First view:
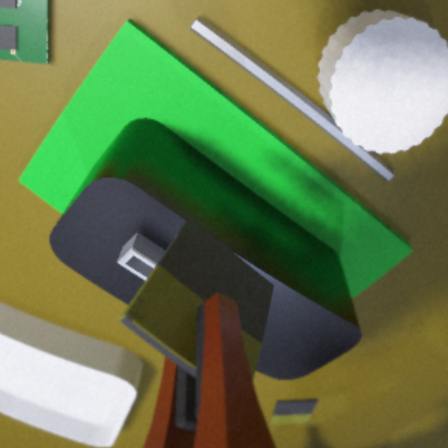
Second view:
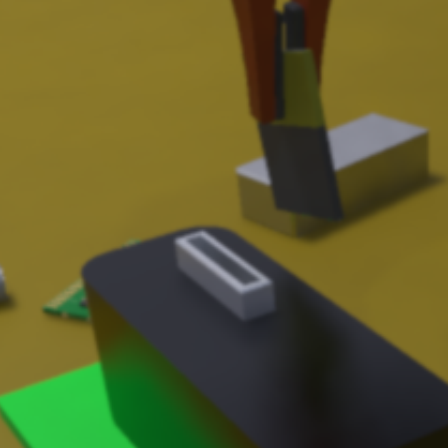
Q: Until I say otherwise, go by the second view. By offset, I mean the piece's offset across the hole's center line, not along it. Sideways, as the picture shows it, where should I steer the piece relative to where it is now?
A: Further left
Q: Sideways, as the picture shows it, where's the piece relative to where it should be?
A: Too far right
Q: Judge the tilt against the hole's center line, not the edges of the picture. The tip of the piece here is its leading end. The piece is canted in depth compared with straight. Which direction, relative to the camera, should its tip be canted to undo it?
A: Away from the camera
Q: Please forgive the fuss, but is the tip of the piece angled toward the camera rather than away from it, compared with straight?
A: Yes
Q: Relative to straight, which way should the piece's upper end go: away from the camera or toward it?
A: Its upper end should go toward the camera.
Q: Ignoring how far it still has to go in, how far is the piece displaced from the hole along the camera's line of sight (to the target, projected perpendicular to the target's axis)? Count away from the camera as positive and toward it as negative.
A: +9 mm
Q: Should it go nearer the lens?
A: Yes
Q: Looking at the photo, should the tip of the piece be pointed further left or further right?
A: It should be pointed further left.
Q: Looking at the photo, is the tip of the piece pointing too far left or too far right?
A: It's pointing too far right.
